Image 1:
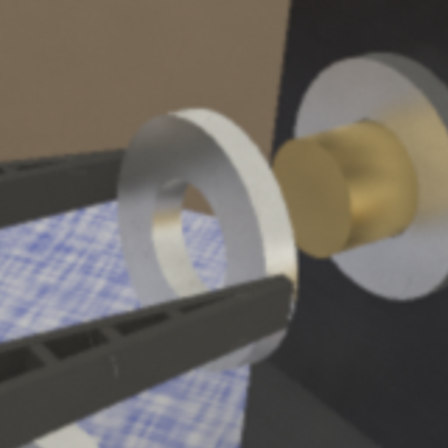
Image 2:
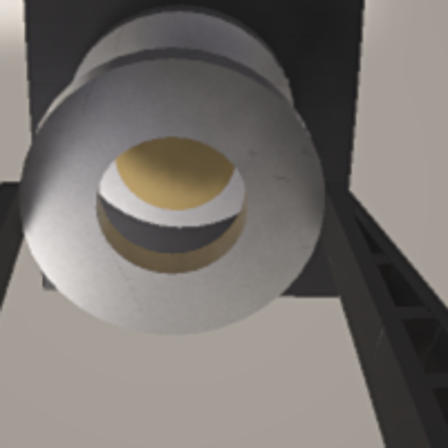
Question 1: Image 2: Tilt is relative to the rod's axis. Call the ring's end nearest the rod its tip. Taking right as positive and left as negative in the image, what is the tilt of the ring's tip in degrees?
-3.3°

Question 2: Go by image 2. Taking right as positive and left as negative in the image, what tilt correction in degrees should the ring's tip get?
3.3°

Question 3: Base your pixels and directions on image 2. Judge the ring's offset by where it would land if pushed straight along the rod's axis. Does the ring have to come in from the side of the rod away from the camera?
No
